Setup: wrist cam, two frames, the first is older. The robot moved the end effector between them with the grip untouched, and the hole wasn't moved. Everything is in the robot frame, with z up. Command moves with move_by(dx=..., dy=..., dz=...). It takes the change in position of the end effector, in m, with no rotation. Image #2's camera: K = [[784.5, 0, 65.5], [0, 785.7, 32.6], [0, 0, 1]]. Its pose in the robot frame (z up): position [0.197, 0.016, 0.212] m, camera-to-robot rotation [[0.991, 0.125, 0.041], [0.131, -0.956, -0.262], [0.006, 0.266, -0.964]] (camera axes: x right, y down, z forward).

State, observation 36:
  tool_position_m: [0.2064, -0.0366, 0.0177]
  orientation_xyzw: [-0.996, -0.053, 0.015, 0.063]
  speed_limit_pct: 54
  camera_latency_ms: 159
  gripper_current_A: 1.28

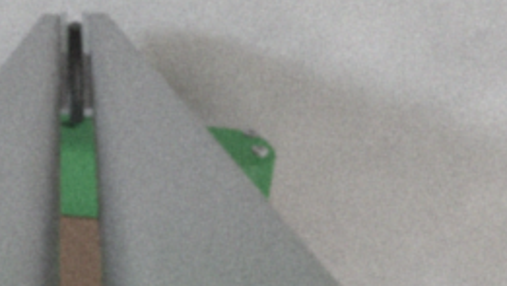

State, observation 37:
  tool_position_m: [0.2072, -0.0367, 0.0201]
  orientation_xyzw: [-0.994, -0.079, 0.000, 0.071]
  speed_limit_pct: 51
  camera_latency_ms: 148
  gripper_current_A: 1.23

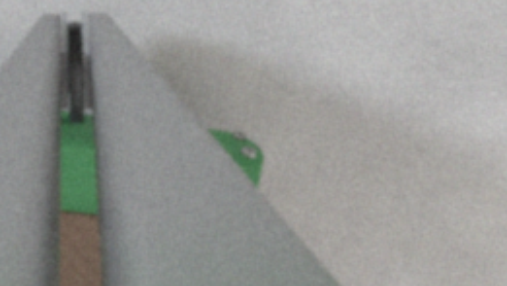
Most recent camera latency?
148 ms
